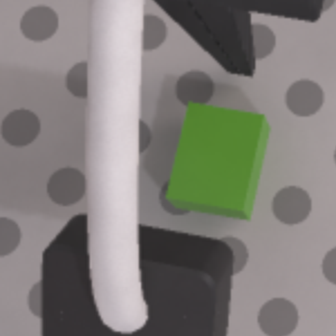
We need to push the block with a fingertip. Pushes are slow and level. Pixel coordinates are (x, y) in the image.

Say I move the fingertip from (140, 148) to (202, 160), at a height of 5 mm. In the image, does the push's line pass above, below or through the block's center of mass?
Through it

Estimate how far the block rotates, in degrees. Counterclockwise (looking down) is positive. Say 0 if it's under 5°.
0
